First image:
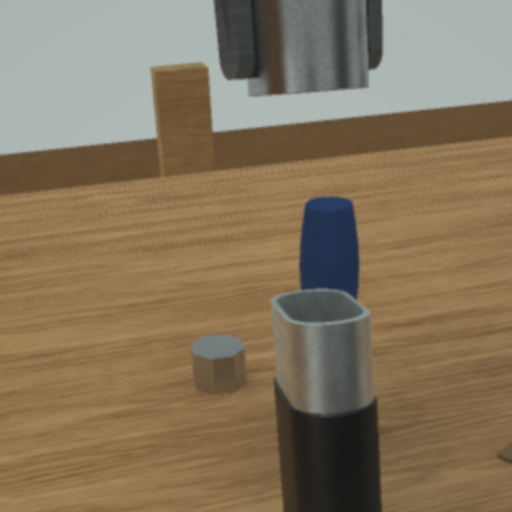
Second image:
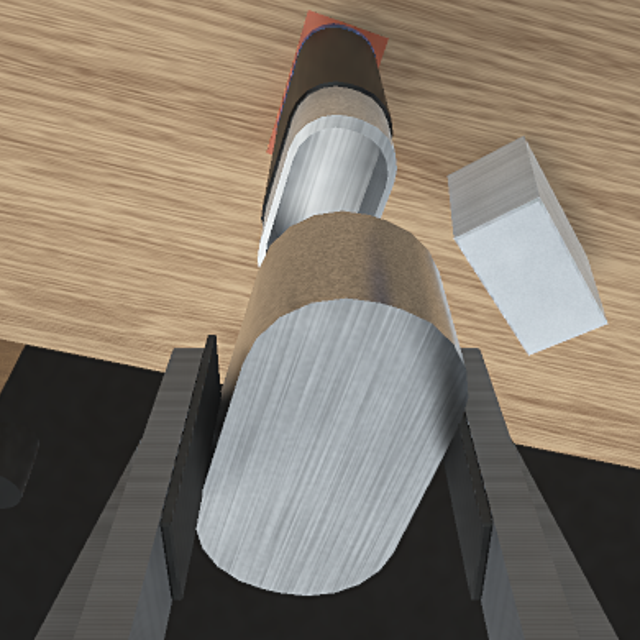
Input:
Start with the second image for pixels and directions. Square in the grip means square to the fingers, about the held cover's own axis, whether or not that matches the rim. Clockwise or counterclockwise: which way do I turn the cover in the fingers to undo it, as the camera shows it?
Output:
counterclockwise
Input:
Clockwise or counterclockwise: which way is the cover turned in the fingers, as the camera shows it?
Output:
clockwise
